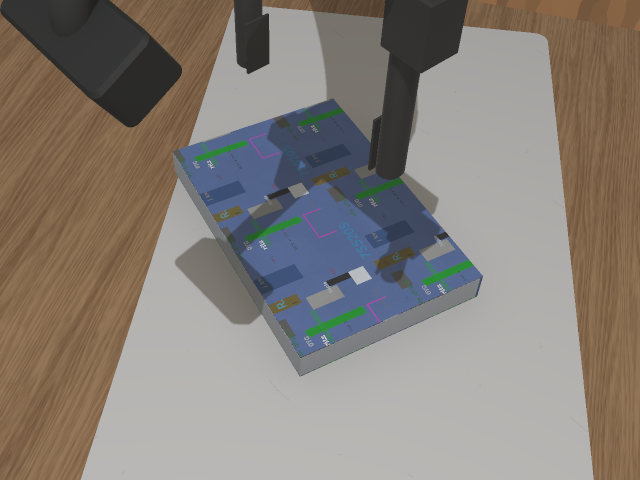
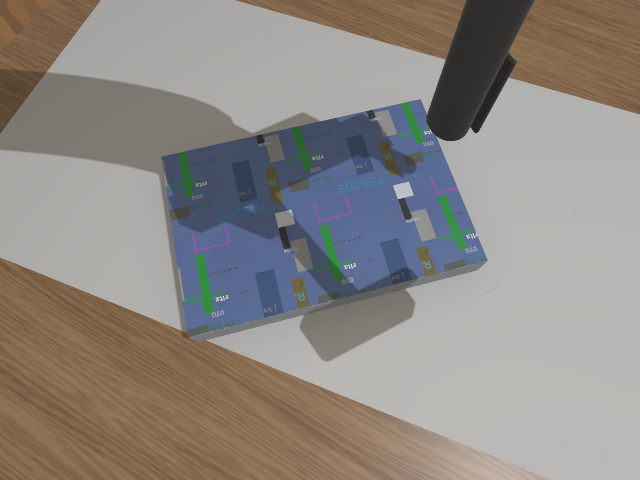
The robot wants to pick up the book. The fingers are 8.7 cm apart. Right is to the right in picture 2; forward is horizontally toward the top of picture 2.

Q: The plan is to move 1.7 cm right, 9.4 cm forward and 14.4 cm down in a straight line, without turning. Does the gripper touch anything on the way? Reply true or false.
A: false
